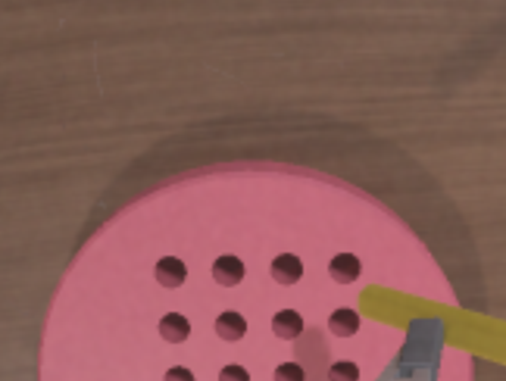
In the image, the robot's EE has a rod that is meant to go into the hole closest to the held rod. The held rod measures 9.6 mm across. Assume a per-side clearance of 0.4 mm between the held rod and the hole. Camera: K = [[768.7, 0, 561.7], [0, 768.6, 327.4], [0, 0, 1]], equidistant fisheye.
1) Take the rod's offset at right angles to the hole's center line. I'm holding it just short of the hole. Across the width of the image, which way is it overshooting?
To the right.
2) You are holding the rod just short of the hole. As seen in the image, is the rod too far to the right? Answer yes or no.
Yes
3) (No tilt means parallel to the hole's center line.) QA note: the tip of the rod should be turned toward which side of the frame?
Right
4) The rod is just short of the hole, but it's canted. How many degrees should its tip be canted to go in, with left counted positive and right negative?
-32°
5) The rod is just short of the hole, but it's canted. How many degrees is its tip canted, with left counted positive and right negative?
+32°
